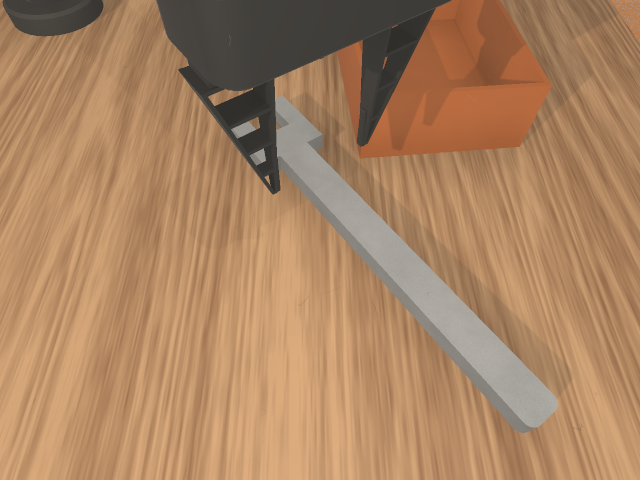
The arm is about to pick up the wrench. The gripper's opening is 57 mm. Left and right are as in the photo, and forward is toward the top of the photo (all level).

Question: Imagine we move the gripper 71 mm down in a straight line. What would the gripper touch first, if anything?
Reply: The wrench
